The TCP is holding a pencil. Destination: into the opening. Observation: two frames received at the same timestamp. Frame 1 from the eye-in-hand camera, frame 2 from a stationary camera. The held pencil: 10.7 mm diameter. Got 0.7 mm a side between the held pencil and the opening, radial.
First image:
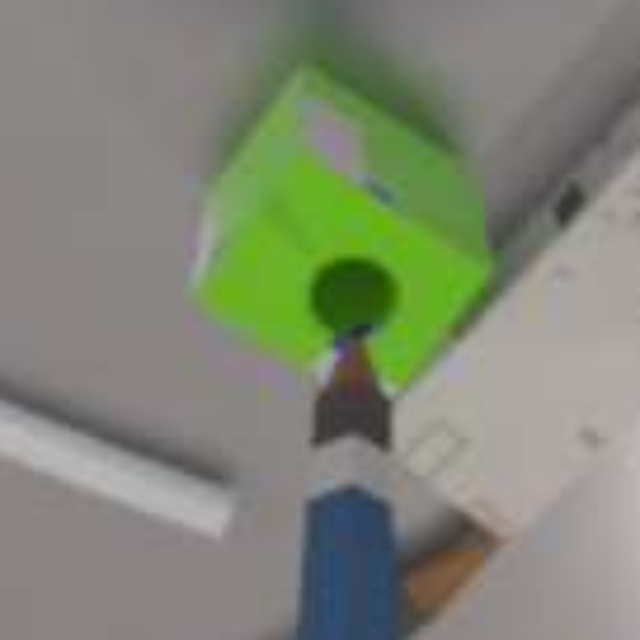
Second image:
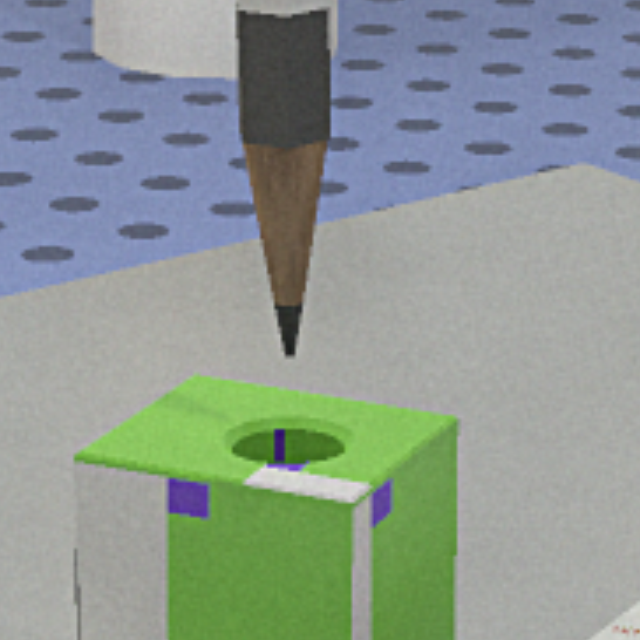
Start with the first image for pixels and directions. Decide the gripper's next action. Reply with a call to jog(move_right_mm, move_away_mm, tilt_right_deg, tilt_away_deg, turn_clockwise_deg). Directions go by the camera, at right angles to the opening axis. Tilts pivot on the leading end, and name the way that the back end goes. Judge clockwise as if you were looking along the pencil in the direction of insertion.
jog(-0.1, -0.1, 1, -1, 0)
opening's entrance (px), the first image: (353, 300)
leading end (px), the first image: (355, 329)
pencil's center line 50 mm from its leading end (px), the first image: (348, 520)
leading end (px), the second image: (289, 355)
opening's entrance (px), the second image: (288, 440)
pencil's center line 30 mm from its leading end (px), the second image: (283, 87)
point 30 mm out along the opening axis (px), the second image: (288, 174)
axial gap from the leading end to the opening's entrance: 10 mm
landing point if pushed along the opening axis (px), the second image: (289, 440)
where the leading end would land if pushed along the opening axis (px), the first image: (354, 301)
